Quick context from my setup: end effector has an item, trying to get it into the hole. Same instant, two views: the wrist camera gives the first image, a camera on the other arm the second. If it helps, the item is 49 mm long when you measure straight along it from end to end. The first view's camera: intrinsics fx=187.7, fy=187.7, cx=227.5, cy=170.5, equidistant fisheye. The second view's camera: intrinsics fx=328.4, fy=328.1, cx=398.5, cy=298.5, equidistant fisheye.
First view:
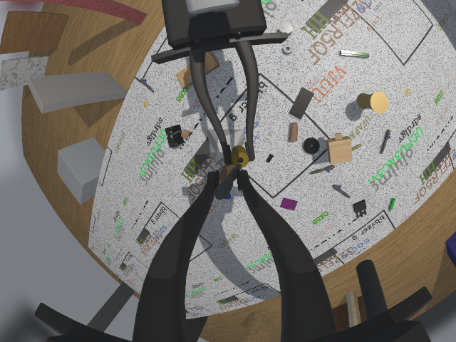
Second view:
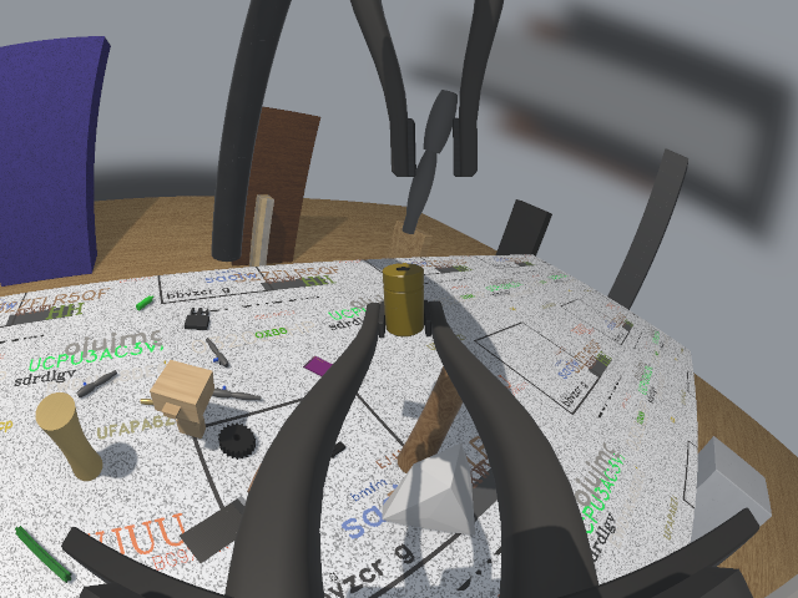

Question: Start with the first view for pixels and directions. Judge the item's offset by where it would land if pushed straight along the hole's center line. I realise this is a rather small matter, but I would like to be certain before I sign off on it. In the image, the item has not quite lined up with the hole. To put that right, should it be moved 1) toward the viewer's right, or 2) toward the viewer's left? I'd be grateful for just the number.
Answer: 1
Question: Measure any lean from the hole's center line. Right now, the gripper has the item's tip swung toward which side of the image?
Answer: Right
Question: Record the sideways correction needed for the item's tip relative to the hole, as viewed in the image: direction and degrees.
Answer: Left, 17°
